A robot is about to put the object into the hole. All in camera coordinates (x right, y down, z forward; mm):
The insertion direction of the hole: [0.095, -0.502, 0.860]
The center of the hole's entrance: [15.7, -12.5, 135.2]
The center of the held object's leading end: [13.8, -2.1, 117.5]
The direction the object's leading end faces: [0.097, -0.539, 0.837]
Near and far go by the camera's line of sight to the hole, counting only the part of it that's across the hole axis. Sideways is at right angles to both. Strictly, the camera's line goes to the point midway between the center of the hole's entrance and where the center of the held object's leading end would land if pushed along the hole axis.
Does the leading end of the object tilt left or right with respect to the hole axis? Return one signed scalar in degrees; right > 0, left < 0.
+0.3

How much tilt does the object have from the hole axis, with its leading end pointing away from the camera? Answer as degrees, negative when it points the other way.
-2.5

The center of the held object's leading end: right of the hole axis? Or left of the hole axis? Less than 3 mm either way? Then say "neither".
neither
